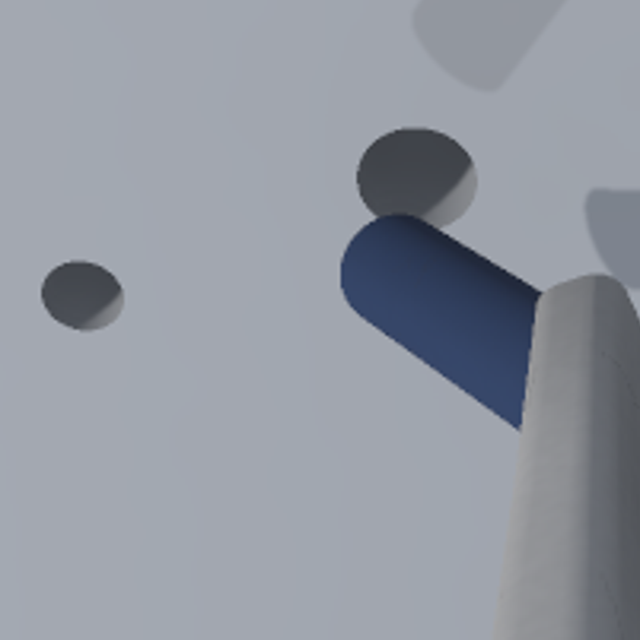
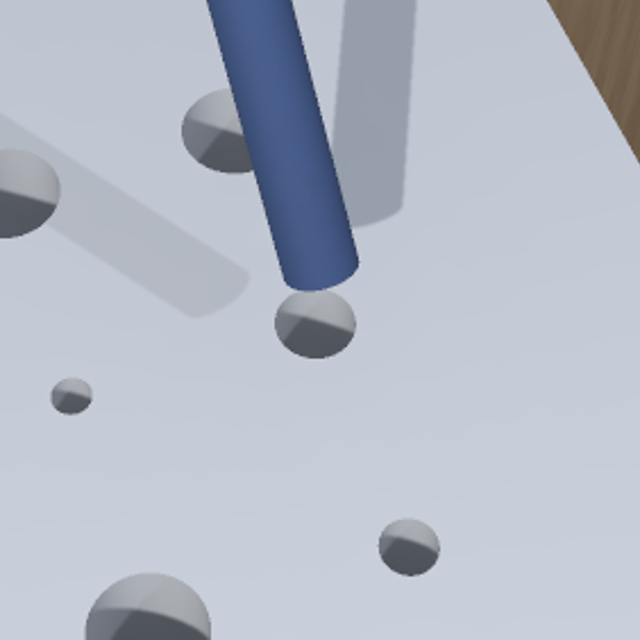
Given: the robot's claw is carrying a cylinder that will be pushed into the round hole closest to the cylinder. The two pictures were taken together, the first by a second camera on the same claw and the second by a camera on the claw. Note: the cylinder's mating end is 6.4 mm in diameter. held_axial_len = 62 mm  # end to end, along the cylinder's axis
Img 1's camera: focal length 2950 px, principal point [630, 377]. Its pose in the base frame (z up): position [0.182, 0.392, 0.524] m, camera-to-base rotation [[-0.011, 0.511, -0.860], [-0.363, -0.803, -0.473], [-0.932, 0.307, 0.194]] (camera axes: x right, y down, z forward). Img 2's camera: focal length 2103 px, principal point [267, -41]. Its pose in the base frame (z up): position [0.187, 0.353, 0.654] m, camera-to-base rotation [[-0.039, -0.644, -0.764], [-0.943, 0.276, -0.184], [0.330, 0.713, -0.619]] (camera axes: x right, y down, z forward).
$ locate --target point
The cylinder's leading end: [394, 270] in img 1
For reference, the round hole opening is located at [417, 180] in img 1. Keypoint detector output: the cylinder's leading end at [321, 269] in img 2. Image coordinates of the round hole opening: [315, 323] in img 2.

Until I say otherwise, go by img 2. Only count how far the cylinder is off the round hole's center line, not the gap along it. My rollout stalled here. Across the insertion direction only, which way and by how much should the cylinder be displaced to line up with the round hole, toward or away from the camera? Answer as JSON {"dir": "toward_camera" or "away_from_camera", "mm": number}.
{"dir": "away_from_camera", "mm": 0.7}
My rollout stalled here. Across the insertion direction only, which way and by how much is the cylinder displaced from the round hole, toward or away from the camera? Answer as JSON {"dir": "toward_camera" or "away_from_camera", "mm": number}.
{"dir": "toward_camera", "mm": 0.7}
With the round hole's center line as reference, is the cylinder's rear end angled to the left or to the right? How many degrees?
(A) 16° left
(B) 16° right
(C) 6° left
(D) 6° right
A
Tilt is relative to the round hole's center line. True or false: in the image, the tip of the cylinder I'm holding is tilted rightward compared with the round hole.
True
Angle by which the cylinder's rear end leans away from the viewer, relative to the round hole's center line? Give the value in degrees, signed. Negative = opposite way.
+25
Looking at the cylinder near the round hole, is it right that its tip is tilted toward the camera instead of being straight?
Yes
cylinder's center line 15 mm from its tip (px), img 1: [497, 338]
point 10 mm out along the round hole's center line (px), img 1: [407, 269]
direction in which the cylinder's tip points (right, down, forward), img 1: [-0.42, -0.27, 0.87]
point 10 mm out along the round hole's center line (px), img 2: [318, 259]
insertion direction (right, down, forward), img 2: [-0.01, 0.66, 0.75]
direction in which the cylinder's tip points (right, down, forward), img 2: [0.23, 0.89, 0.38]
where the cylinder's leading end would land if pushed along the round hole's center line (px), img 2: [317, 330]
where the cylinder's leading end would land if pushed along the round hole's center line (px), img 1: [404, 183]
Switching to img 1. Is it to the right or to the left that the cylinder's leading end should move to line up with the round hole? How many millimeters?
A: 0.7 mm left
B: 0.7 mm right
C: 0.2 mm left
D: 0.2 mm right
B
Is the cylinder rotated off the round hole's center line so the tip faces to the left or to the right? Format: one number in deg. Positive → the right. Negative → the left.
-22
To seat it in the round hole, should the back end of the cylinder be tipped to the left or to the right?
left
